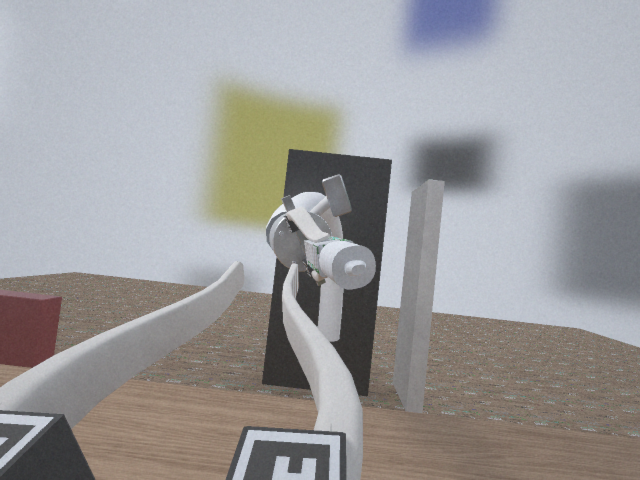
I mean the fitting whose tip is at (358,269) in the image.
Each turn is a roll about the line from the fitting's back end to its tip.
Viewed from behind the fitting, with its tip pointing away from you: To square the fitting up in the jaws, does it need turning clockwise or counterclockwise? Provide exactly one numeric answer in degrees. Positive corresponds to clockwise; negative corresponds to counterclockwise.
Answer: 15
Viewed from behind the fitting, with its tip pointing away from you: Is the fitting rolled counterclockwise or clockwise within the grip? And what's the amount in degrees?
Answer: 15 degrees counterclockwise
